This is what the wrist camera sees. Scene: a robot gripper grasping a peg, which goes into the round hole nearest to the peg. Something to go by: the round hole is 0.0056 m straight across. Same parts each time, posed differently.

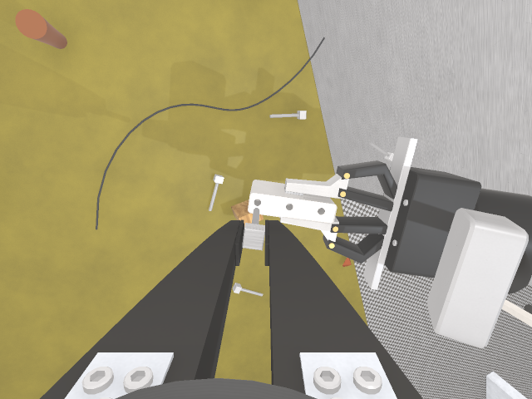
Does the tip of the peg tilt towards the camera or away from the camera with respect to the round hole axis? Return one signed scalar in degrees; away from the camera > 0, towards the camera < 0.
0
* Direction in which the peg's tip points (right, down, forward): [0.00, -0.26, 0.97]

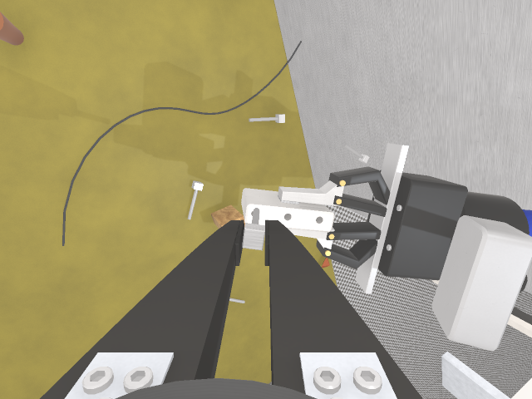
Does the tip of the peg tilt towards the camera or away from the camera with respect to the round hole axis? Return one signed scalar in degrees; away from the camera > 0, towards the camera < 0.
2
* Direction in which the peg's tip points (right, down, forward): [0.00, -0.26, 0.97]

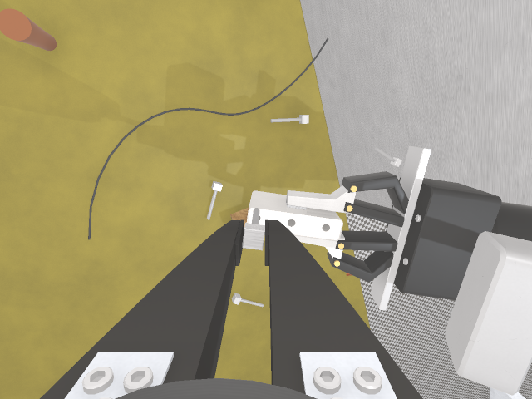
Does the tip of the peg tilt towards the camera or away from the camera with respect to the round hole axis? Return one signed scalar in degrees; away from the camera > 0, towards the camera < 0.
0
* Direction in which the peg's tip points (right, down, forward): [0.00, -0.26, 0.97]

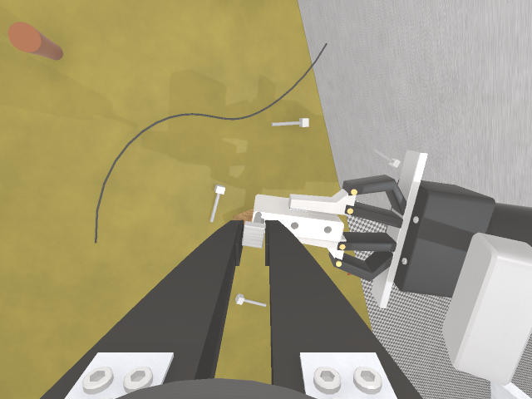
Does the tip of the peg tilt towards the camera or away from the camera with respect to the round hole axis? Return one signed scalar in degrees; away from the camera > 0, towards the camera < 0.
5
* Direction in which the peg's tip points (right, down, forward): [0.03, -0.18, 0.98]

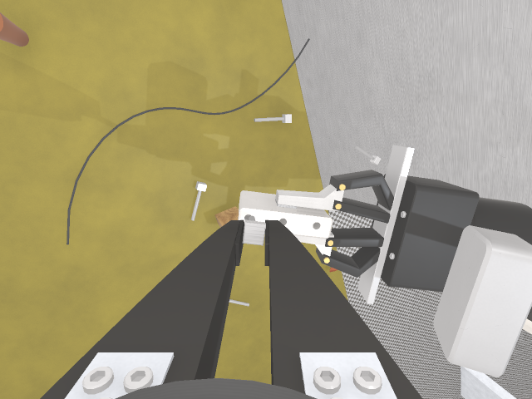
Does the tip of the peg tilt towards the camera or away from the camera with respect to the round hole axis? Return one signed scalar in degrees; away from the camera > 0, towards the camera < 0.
10
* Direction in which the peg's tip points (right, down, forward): [-0.07, -0.09, 0.99]

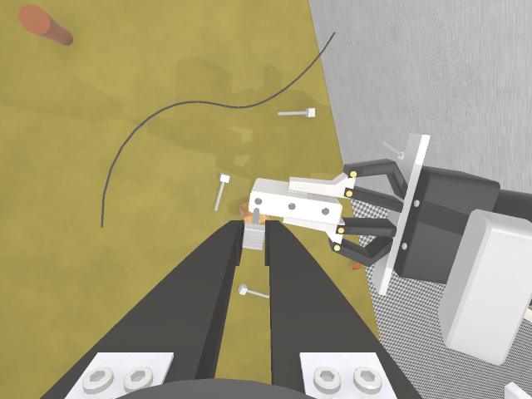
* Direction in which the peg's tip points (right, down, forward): [0.00, -0.26, 0.97]

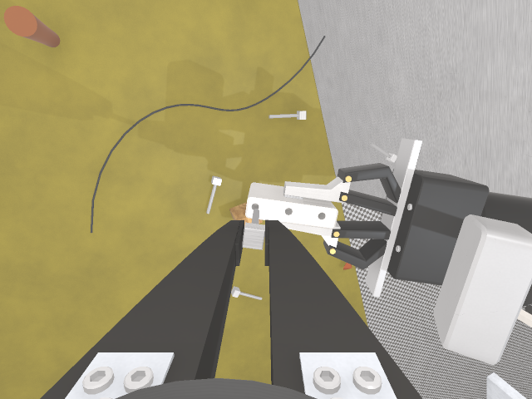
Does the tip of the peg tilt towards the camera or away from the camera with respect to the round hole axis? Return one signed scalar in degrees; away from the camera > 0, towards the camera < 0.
1
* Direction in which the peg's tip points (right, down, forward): [0.00, -0.24, 0.97]

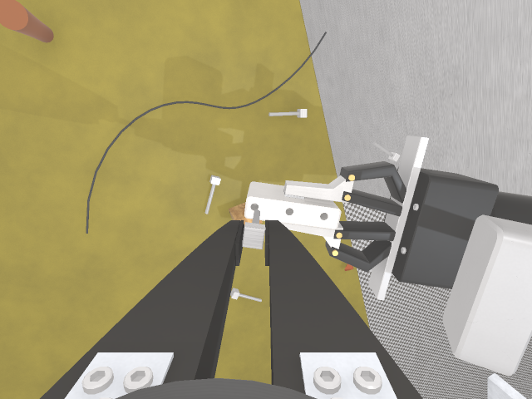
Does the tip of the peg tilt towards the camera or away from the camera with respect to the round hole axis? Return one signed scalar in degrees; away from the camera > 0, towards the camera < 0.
2
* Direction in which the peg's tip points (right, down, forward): [0.01, -0.22, 0.97]
